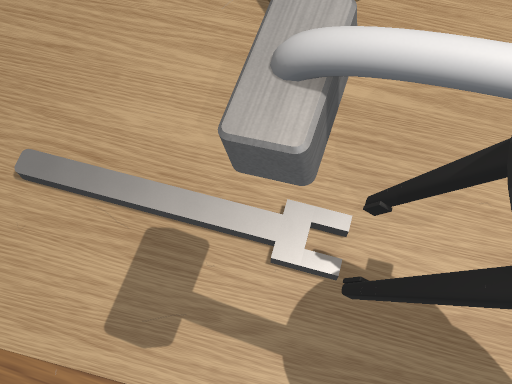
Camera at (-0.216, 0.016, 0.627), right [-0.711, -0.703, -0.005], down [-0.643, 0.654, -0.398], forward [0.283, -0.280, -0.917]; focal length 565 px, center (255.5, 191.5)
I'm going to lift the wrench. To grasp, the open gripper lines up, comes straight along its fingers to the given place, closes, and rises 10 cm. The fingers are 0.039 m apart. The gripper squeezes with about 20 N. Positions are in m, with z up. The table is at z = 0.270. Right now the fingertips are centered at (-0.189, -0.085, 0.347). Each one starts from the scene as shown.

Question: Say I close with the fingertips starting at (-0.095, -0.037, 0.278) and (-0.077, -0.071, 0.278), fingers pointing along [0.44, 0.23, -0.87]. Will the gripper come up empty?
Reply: No

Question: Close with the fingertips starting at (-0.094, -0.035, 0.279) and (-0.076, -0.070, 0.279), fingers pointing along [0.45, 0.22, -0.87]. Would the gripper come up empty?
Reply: No.

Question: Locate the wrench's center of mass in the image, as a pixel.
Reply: (192, 207)

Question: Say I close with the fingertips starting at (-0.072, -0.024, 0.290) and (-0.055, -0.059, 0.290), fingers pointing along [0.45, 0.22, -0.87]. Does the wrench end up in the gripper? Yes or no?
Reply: No

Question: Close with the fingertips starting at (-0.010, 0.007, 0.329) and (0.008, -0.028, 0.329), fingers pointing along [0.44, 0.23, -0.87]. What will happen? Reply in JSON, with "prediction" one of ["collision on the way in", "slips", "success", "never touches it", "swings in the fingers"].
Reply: {"prediction": "never touches it"}

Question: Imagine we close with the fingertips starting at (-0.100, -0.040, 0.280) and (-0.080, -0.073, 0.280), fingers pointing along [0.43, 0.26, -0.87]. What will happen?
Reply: It's held firmly, and lifts cleanly.

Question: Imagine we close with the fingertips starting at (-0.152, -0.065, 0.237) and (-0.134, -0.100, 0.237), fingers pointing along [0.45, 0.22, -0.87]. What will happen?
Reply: A finger hits the wrench on the way in.

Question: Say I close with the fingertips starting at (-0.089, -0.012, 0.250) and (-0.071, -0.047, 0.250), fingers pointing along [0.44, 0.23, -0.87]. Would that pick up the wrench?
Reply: No.

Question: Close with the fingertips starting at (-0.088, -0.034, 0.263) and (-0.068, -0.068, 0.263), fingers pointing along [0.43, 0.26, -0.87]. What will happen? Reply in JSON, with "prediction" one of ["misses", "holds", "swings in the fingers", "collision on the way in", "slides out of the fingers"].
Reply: {"prediction": "collision on the way in"}
